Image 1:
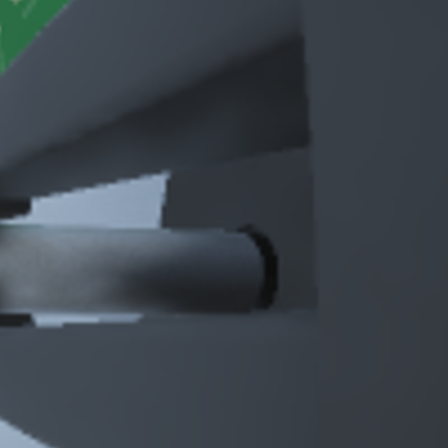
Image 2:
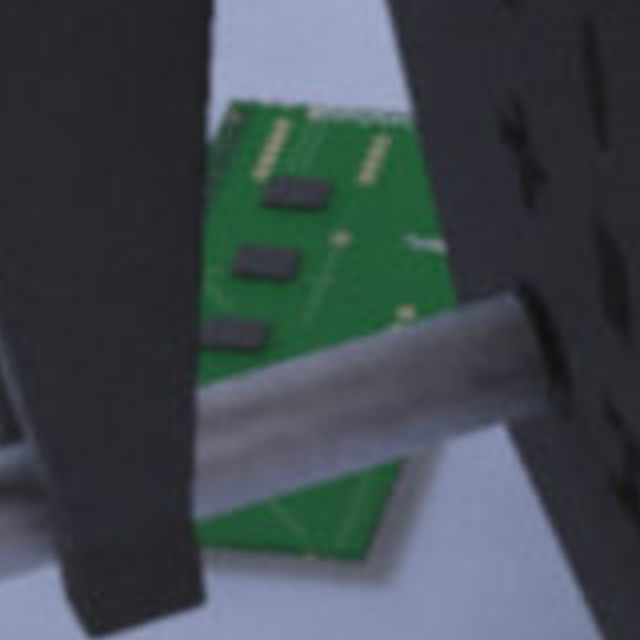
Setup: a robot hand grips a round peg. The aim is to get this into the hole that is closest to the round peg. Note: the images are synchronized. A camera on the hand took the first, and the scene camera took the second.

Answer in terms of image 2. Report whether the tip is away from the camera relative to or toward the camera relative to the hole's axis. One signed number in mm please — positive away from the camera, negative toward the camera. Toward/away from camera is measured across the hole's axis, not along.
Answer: 0.0
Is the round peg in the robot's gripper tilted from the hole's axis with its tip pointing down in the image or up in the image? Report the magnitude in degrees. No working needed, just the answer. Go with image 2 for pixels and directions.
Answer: 0 deg
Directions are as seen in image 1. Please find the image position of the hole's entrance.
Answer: (248,274)
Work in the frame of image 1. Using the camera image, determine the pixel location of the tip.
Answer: (241,273)
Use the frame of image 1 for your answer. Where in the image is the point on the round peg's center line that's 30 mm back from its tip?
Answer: (76,270)
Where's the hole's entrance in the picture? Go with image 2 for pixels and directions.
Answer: (544,347)
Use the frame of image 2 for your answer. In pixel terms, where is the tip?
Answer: (532,351)
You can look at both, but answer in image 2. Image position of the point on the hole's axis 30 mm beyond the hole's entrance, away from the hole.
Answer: (276,430)
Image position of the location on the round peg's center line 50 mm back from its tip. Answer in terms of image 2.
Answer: (81,490)
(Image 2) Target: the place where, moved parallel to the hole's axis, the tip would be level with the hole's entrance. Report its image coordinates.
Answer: (544,347)
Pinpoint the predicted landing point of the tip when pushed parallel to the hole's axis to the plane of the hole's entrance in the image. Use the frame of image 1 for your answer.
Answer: (248,274)
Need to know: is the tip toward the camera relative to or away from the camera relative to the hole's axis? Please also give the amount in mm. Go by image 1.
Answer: 0.0 mm
